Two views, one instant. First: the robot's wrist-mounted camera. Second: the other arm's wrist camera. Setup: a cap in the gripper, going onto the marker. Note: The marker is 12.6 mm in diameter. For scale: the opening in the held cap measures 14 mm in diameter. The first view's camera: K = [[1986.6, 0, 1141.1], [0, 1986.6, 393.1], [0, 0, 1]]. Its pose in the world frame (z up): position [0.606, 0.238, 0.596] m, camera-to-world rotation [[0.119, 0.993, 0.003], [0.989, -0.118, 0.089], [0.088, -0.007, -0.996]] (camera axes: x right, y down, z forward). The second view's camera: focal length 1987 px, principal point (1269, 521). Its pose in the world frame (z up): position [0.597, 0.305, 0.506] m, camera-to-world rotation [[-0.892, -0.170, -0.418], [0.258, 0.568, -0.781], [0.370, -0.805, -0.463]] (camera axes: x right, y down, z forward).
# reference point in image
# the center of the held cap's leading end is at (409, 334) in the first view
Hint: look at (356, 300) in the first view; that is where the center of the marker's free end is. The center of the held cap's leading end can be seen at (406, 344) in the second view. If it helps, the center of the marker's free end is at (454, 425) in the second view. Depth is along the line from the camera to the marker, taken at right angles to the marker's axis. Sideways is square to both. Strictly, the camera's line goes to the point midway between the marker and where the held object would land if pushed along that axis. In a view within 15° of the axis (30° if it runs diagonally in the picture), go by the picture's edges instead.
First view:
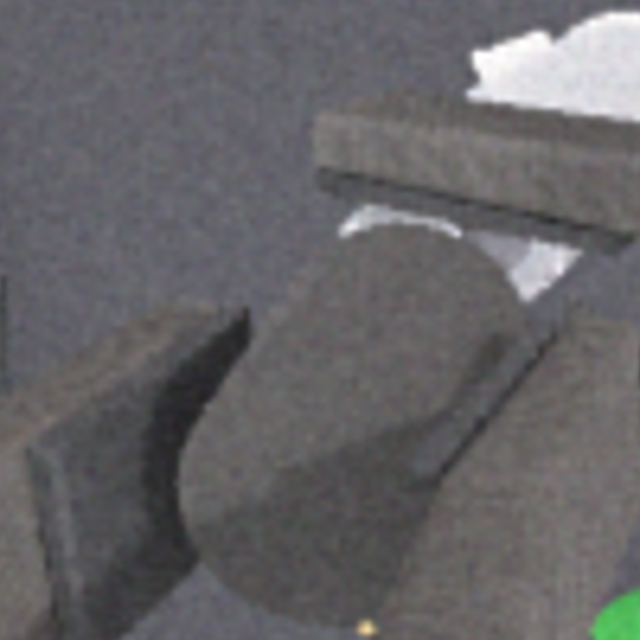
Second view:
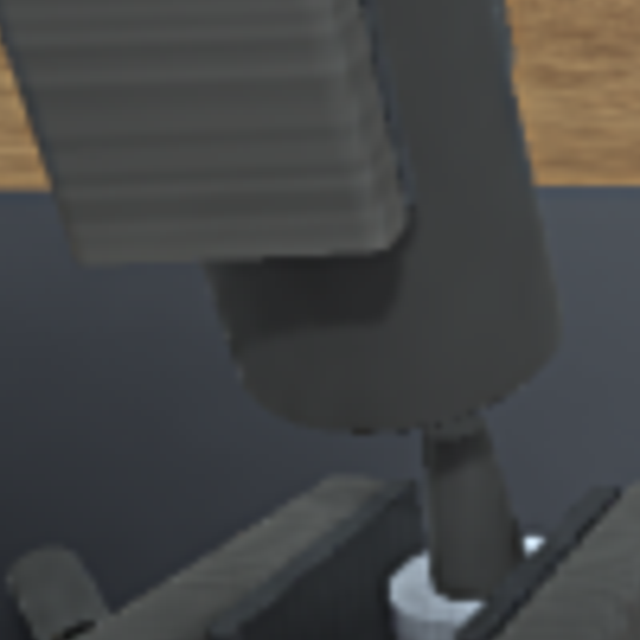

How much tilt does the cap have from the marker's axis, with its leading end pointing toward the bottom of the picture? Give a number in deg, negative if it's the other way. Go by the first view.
-1
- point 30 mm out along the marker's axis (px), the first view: (183, 432)
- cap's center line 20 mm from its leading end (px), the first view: (365, 429)
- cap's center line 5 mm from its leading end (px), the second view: (385, 271)
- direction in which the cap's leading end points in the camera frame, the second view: [-0.05, 0.77, 0.64]
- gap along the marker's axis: 8.5 mm
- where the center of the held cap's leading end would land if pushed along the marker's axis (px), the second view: (431, 476)
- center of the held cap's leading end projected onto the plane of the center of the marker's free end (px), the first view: (446, 302)
